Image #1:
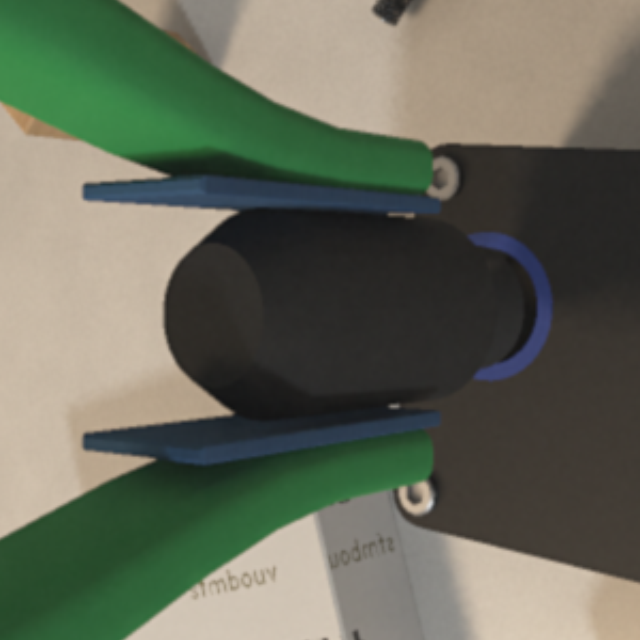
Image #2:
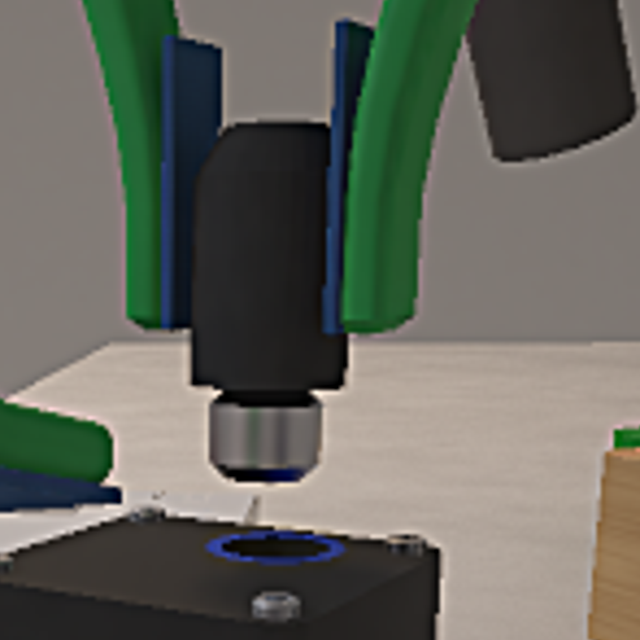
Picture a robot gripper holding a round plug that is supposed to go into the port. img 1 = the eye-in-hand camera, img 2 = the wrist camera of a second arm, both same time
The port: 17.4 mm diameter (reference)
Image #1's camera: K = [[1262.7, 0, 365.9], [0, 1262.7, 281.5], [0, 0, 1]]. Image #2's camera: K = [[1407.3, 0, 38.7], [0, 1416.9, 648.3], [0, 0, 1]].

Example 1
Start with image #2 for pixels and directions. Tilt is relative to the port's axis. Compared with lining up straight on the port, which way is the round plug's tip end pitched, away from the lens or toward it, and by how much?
Toward the lens, 3°

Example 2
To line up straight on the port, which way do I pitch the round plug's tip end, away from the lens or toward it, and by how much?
Away from the lens, 3°

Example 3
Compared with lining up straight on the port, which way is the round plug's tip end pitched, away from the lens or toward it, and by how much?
Toward the lens, 3°

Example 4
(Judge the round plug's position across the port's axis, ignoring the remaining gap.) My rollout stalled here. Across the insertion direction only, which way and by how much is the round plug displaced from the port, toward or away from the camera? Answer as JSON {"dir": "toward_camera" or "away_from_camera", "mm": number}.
{"dir": "toward_camera", "mm": 6.1}

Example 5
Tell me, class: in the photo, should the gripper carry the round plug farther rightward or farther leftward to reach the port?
It should carry it farther rightward.

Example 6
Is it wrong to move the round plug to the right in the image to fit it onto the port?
No
